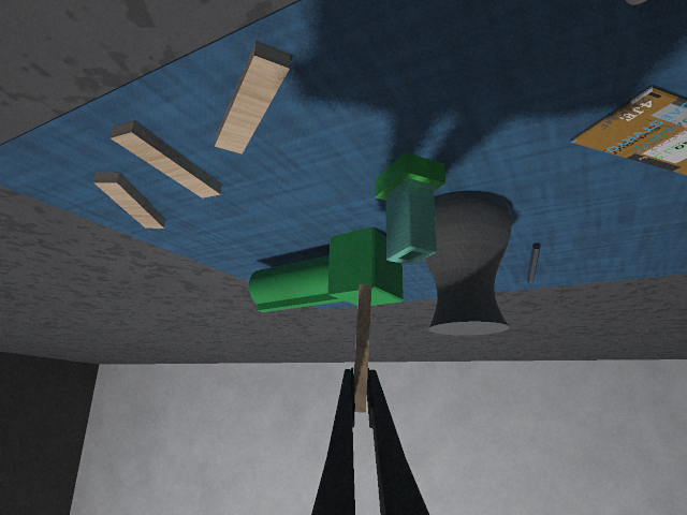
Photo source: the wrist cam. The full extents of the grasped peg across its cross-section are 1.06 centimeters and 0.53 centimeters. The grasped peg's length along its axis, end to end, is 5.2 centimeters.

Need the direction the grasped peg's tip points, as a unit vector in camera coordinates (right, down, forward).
[0.06, -0.98, 0.17]
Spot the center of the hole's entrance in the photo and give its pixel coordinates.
[410, 256]
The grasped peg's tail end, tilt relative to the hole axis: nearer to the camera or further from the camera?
further
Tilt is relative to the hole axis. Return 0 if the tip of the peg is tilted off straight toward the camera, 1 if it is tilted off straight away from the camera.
0
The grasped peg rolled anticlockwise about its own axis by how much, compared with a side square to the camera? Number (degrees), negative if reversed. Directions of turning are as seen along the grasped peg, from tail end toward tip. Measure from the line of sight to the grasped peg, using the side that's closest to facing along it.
-2.7
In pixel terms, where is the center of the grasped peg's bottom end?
[365, 285]
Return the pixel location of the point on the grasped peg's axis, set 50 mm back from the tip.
[359, 404]
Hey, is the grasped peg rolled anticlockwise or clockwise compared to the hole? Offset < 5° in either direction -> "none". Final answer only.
anticlockwise
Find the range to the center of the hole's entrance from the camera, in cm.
18.3 cm
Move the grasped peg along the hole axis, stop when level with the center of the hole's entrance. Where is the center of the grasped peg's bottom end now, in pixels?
[365, 267]
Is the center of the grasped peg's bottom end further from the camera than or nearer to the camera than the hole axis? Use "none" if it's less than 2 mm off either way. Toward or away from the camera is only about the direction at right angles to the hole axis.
further
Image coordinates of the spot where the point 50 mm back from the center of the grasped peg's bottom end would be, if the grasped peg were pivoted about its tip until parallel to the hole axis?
[364, 406]
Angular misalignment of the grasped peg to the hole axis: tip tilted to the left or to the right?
right
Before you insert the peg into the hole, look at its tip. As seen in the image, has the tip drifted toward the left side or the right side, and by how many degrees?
The right side, 3.1 degrees
